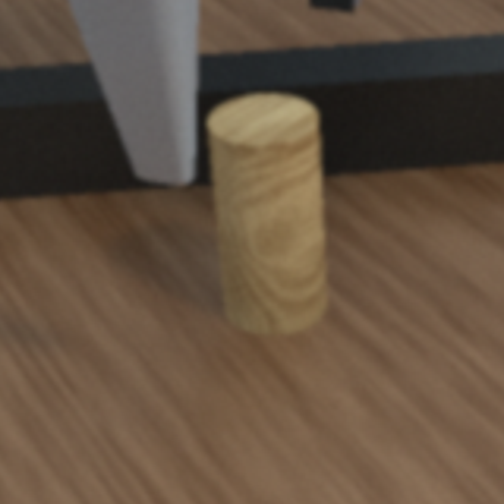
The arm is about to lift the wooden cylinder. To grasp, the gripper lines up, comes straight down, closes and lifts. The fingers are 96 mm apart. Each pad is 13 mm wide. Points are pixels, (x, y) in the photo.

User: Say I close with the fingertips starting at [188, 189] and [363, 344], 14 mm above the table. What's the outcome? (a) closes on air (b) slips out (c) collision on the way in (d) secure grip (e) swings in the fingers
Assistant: d
